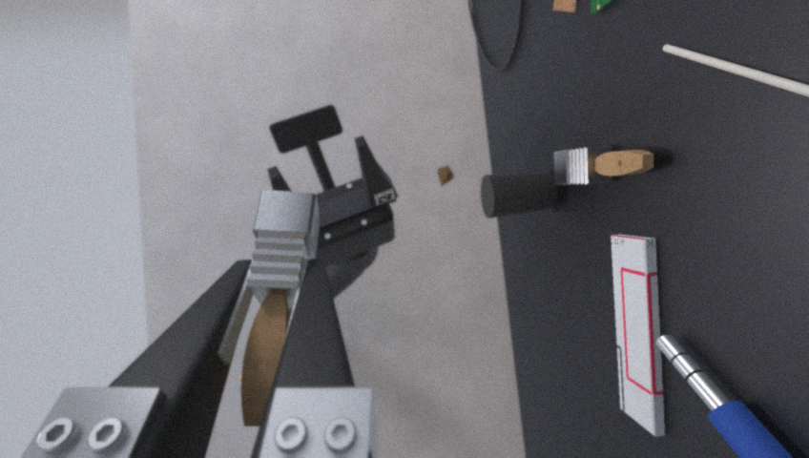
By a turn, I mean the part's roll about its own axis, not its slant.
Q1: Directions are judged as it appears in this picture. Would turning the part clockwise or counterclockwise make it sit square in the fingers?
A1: counterclockwise
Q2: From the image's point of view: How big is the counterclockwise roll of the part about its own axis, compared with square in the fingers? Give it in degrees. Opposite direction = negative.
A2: -7
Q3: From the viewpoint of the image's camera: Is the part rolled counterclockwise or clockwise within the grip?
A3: clockwise
